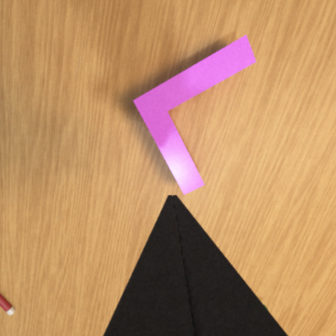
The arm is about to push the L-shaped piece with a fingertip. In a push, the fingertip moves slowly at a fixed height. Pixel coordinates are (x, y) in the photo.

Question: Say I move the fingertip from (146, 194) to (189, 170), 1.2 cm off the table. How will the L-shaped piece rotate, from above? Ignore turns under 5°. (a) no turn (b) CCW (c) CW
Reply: b

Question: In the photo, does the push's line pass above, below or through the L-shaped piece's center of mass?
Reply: Below it

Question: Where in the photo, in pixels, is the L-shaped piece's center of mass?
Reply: (183, 114)

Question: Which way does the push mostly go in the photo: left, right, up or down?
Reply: right
